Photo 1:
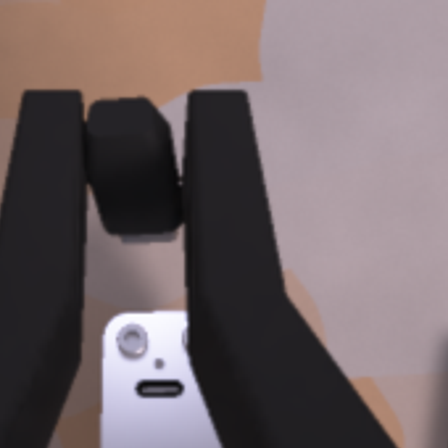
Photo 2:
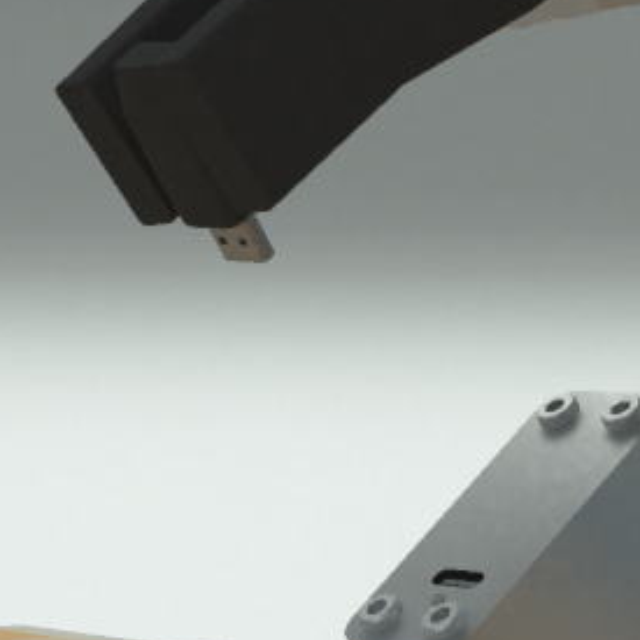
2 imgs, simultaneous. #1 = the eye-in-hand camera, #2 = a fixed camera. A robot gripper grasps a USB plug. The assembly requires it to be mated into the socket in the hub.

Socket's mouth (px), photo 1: [159, 388]
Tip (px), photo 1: [149, 235]
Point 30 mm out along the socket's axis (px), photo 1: [153, 324]
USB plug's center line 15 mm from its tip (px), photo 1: [135, 181]
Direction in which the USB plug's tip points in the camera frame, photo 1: [0.13, 0.66, 0.74]
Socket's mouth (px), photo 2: [458, 578]
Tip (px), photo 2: [250, 256]
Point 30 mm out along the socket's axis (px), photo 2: [356, 404]
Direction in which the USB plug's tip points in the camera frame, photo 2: [0.45, 0.72, 0.53]
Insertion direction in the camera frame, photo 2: [0.50, 0.73, 0.47]
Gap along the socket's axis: 55 mm
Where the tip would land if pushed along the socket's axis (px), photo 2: [446, 589]
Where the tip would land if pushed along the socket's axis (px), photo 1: [161, 375]
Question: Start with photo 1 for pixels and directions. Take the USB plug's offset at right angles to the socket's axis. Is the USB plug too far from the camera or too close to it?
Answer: Too far from the camera, by 2 mm.
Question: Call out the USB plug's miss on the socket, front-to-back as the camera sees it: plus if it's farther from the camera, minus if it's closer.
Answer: +2 mm
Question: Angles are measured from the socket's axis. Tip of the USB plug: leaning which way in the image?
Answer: Right
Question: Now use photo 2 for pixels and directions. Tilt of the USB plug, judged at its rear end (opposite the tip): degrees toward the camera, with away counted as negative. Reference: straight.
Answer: 3°
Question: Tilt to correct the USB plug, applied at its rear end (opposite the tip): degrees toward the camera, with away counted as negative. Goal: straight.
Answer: -3°
